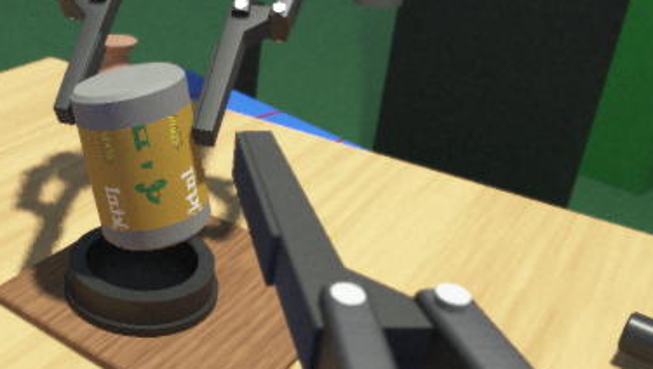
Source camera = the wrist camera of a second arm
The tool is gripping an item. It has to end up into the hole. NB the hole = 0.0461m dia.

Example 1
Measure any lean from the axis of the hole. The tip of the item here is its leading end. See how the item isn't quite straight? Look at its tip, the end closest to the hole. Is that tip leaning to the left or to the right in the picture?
Right
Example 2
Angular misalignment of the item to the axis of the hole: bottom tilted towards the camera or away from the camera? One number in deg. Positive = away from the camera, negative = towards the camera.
-5
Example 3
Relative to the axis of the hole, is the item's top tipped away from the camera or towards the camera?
Away
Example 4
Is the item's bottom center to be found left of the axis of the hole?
No
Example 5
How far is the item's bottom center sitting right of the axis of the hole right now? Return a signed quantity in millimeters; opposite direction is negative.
5.7
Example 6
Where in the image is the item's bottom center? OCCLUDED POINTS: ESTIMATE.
[157, 225]
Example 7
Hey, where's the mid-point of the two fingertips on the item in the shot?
[131, 126]
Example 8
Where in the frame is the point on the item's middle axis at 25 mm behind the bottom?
[145, 167]
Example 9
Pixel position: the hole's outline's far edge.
[143, 228]
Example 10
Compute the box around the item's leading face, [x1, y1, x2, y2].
[108, 203, 207, 250]
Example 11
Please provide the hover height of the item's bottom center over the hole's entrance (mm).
15.5
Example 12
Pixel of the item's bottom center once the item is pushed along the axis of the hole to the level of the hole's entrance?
[156, 258]
